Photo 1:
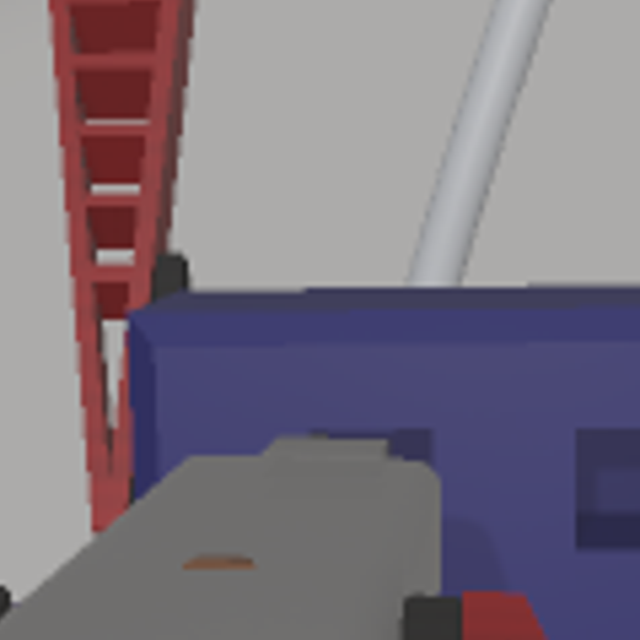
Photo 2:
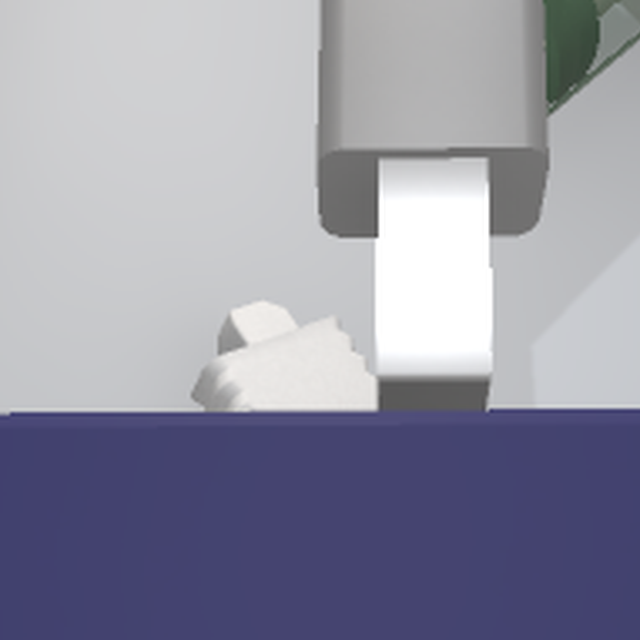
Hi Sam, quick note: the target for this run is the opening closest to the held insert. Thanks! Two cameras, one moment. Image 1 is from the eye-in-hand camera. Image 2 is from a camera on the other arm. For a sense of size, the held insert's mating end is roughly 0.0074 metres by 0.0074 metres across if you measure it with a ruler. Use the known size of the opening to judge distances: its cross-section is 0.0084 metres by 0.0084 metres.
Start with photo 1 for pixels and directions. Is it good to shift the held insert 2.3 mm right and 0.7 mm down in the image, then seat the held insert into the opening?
Yes. It's already straight, so go ahead.
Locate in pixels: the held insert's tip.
[333, 493]
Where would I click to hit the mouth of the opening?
[371, 491]
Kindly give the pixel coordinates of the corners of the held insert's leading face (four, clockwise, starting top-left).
[277, 436], [389, 438], [387, 550], [277, 547]
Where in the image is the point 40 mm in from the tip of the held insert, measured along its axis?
[255, 620]
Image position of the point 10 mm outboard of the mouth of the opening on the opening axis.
[363, 515]
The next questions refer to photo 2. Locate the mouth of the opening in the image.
[399, 486]
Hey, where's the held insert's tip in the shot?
[431, 408]
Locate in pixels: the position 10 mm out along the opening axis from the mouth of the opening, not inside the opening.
[396, 353]
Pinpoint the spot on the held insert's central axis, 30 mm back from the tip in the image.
[429, 40]
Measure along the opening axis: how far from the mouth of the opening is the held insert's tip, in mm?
5.4 mm
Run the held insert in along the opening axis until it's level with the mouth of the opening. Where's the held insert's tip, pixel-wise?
[434, 481]
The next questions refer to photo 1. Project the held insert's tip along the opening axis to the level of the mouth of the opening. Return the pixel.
[338, 481]
